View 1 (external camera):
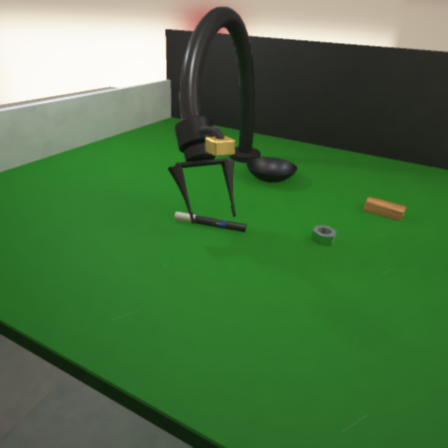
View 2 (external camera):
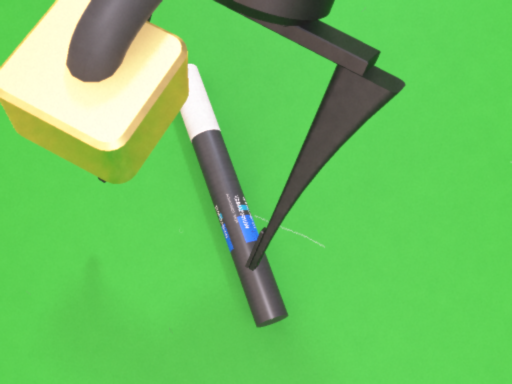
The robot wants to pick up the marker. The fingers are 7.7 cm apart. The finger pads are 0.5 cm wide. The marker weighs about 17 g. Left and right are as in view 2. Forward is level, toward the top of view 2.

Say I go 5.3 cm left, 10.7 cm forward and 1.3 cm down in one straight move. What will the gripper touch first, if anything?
Nothing
